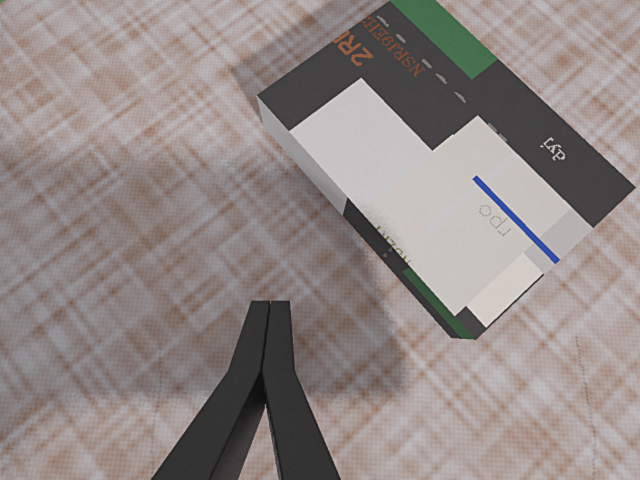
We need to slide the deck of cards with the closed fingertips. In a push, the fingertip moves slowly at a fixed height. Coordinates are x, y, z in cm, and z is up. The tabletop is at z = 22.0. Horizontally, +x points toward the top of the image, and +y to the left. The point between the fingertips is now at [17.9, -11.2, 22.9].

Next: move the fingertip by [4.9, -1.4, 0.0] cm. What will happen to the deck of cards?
It slides, and turns clockwise by about 20° (seen from above).
